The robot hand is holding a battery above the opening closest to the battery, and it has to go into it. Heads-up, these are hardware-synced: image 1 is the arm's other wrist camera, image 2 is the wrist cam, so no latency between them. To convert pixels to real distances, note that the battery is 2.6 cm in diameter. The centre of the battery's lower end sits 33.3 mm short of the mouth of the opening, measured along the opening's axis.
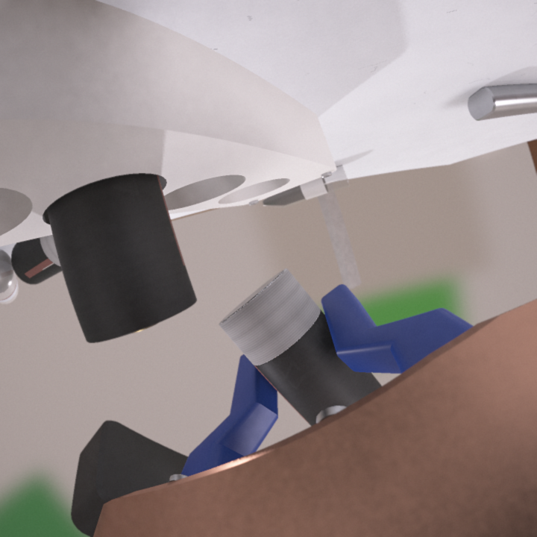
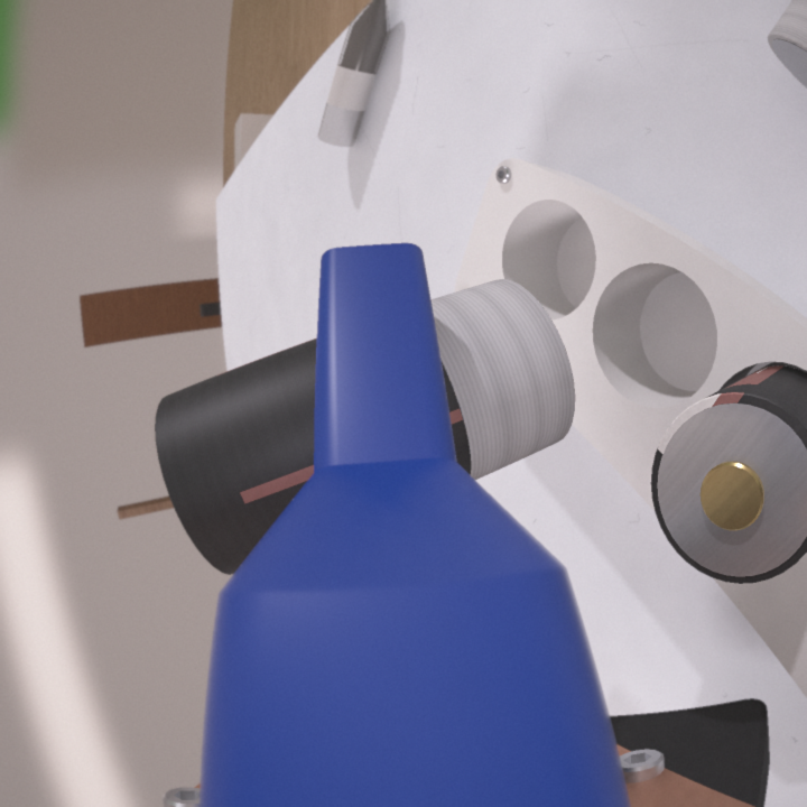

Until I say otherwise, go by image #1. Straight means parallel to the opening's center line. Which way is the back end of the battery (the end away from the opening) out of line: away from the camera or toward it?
Toward it
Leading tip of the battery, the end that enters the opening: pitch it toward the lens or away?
Toward the lens
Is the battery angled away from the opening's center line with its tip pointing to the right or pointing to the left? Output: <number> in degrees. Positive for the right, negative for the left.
-21
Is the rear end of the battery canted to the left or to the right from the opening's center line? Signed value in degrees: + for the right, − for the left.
21
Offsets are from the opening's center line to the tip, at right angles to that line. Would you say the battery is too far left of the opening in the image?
No
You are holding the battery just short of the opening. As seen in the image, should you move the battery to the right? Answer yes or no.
No
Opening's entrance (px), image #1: (199, 193)
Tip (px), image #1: (252, 295)
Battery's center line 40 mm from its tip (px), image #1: (333, 390)
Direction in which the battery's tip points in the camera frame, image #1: [-0.64, -0.77, -0.01]
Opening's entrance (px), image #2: (650, 336)
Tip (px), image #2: (523, 362)
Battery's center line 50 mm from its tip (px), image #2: (199, 485)
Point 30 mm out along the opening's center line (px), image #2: (563, 346)
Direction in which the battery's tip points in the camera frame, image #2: [0.92, -0.35, 0.18]
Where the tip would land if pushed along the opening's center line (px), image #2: (629, 346)
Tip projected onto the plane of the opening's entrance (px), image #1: (217, 187)
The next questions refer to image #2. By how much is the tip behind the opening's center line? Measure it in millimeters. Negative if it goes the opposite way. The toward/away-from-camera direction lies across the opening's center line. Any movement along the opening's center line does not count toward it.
5.4
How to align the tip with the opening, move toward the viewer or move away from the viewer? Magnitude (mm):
Toward, 5.4 mm
